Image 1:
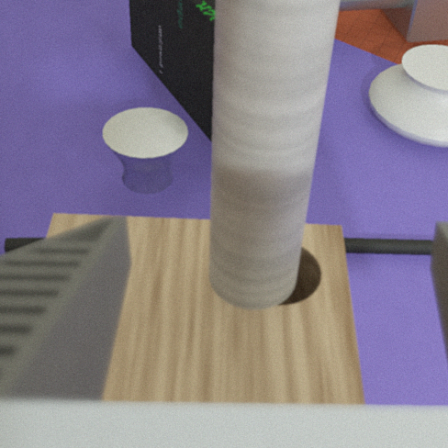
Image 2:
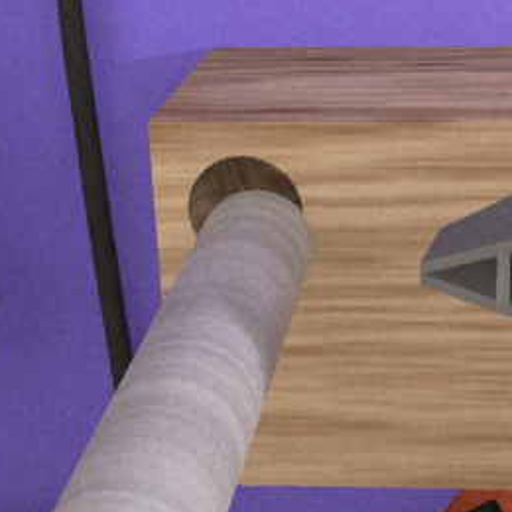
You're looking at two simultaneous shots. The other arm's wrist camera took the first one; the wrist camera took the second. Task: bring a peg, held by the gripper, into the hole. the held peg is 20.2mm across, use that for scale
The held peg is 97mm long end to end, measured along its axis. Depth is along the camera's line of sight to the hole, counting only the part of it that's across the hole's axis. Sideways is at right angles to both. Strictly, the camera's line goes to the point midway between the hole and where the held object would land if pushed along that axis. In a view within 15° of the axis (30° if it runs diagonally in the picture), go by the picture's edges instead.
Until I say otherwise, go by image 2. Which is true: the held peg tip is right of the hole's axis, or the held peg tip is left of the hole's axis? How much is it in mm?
Right, 4.7 mm
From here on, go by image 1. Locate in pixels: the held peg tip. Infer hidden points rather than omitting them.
(252, 274)
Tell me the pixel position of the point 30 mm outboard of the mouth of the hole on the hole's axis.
(289, 172)
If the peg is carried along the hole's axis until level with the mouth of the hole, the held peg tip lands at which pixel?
(252, 276)
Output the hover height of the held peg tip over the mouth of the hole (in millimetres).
0.6 mm
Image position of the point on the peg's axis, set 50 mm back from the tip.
(268, 99)
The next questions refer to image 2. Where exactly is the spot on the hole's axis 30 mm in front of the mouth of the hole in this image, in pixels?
(192, 304)
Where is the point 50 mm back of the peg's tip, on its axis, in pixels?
(179, 426)
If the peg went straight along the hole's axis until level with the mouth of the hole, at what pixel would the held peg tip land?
(258, 241)
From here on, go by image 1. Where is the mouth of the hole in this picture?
(277, 271)
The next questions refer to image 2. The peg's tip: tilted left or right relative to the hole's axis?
Left
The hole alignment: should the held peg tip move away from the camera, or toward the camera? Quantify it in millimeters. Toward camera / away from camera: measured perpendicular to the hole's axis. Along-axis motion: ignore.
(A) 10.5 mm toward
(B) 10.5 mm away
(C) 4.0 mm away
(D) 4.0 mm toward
D
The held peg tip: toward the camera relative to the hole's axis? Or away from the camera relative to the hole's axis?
Away
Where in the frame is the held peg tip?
(257, 243)
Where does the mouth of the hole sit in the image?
(245, 211)
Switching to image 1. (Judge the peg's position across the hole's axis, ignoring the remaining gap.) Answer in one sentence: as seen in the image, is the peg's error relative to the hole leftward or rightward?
Its error is leftward.
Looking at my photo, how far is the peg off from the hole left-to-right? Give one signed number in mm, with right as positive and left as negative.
-5.6 mm
